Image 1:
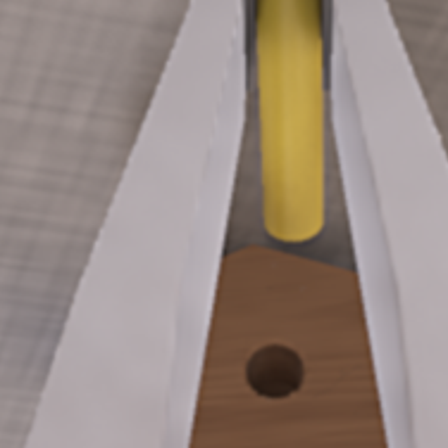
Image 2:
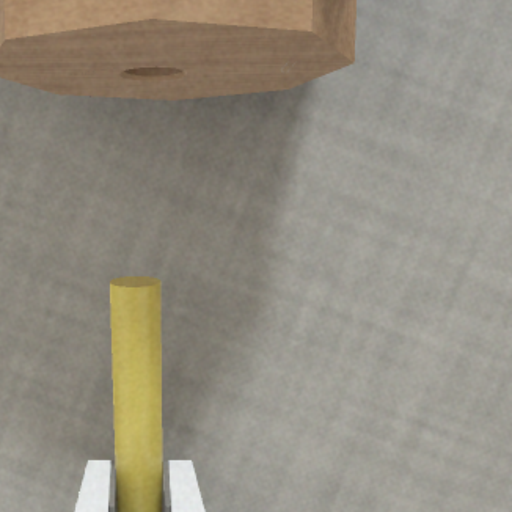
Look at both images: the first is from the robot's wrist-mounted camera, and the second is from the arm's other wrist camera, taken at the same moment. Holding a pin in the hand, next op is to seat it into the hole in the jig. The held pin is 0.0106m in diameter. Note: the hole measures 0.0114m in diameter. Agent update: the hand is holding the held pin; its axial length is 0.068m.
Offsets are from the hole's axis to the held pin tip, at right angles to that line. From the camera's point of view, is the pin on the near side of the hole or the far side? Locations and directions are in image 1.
The far side.
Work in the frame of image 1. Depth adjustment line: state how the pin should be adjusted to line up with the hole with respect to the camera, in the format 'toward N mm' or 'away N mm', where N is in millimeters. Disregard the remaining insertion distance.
toward 7.1 mm
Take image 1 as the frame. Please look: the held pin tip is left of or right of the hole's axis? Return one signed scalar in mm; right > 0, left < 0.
3.9
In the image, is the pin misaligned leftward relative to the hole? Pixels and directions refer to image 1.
No
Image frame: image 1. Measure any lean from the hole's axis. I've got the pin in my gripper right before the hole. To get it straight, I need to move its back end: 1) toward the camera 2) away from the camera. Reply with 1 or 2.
1
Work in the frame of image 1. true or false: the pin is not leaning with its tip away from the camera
true
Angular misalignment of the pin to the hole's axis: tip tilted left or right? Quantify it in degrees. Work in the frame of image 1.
Right, 1°
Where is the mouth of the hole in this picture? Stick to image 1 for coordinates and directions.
(274, 368)
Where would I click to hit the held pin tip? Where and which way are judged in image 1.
(293, 219)
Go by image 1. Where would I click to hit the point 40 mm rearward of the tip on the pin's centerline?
(289, 38)
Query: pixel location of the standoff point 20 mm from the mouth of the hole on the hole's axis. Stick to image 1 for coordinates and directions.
(273, 313)
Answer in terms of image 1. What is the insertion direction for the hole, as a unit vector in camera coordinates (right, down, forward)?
[0.01, 0.75, 0.66]
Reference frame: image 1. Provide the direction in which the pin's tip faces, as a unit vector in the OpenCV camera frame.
[0.02, 0.87, 0.50]
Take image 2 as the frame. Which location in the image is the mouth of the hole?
(153, 74)
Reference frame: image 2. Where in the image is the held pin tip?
(135, 281)
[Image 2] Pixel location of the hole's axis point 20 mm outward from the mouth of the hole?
(153, 183)
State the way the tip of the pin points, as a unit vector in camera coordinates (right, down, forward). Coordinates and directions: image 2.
[-0.02, -0.92, -0.39]
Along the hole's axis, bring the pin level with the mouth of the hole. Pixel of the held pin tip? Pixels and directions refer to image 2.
(133, 81)
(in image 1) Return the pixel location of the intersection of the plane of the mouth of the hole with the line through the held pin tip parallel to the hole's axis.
(294, 335)
